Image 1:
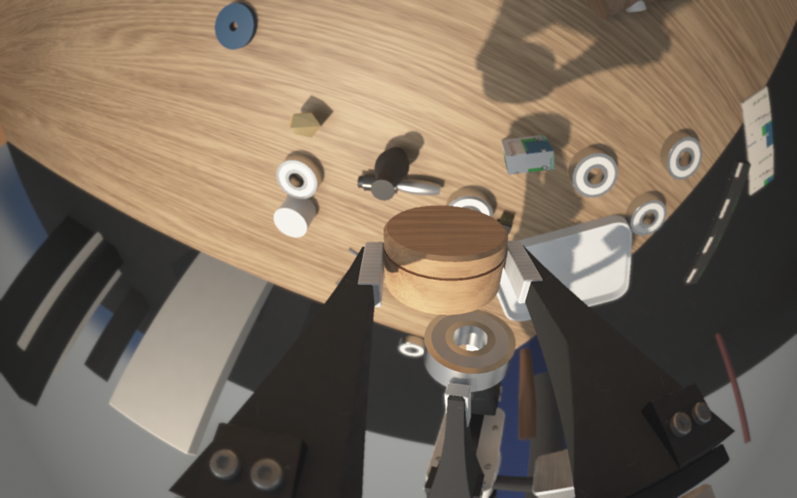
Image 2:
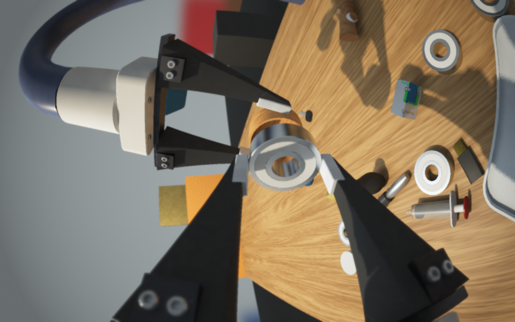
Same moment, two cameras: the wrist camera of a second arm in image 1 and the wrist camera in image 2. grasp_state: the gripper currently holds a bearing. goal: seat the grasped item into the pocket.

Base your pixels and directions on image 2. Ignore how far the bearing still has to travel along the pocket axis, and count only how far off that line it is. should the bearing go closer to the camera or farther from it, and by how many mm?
farther from the camera, 16 mm

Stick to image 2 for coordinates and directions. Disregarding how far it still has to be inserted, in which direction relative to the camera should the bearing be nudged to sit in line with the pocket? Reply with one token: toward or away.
away

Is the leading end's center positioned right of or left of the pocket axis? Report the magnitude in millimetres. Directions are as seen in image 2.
3 mm right

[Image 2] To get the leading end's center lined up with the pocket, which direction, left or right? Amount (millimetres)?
3 mm left

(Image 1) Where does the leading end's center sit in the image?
(470, 337)

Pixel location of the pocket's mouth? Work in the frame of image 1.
(442, 277)

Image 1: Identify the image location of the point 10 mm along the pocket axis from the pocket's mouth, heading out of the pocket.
(441, 295)

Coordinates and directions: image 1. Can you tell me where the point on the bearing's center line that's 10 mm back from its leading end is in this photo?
(468, 351)

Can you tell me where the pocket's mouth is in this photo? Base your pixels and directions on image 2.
(277, 143)

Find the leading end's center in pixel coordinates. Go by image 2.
(283, 152)

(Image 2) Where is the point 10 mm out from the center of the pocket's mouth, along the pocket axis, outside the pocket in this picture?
(278, 150)

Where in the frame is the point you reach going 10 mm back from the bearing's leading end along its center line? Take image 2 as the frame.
(284, 162)

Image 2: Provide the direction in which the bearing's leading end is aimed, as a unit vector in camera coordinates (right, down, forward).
[0.00, -0.65, 0.76]

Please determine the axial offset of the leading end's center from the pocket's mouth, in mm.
33

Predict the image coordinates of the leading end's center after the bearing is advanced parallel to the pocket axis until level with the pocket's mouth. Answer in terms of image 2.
(278, 127)

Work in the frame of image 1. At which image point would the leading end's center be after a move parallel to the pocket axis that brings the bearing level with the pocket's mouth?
(480, 283)
